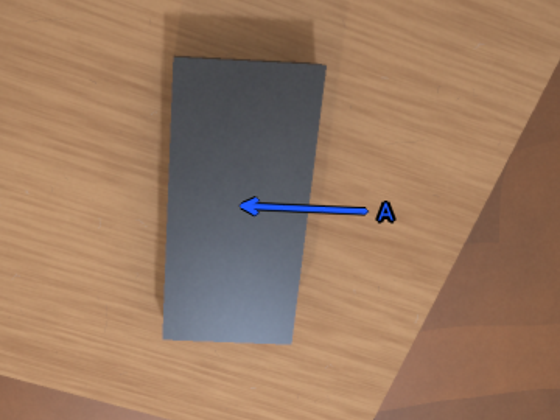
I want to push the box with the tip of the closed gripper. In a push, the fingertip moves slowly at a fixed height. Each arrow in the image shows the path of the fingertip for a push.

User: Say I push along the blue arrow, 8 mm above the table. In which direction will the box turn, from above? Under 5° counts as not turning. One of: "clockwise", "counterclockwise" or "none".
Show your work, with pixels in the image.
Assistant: The push goes from (364, 211) to (243, 205).
In the image, it goes mostly left.
The center of mass is at (235, 207).
The push's line passes through the center of mass.
Pushing left, through the center of mass, slides it with almost no turn.
Answer: none
